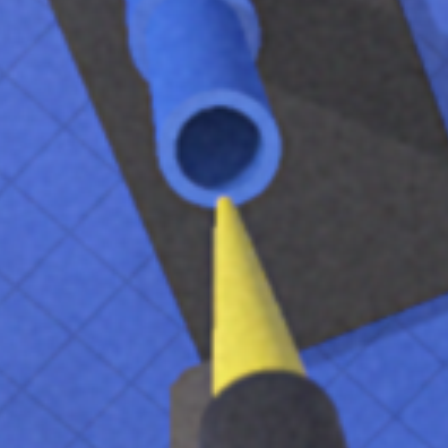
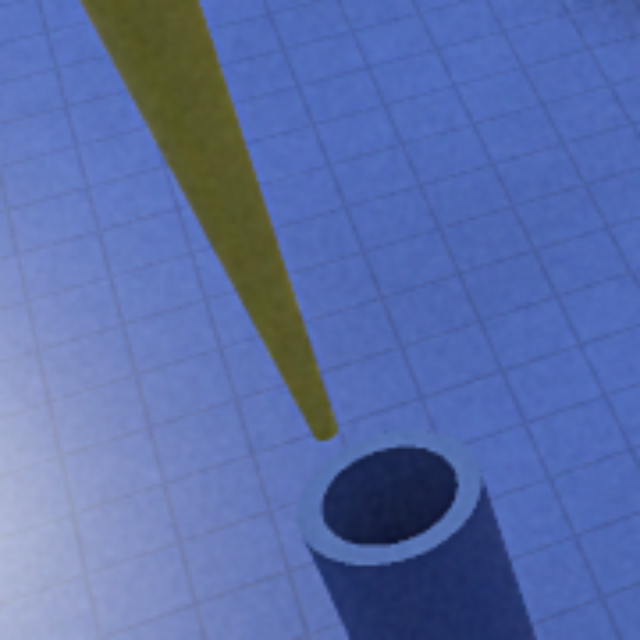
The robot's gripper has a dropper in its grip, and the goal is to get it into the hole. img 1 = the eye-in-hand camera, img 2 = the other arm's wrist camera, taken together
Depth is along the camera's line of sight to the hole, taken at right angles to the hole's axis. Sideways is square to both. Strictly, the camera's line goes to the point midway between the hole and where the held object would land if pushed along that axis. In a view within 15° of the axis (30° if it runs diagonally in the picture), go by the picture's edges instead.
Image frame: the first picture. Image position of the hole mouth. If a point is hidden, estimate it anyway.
(219, 148)
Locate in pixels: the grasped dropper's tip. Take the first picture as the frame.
(224, 203)
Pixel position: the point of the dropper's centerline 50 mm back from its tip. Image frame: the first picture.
(265, 411)
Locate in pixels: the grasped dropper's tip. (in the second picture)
(325, 431)
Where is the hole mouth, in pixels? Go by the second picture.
(390, 495)
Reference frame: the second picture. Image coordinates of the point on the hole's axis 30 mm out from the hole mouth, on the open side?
(248, 132)
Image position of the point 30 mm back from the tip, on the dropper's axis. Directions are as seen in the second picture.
(152, 25)
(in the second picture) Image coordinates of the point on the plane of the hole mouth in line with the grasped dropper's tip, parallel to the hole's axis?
(365, 527)
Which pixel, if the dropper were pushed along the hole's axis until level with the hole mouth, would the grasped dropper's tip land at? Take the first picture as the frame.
(219, 177)
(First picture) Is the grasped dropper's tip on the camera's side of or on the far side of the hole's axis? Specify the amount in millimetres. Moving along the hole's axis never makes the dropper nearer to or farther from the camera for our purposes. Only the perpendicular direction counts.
Far side, 2.8 mm
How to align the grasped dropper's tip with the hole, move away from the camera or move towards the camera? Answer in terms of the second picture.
Away
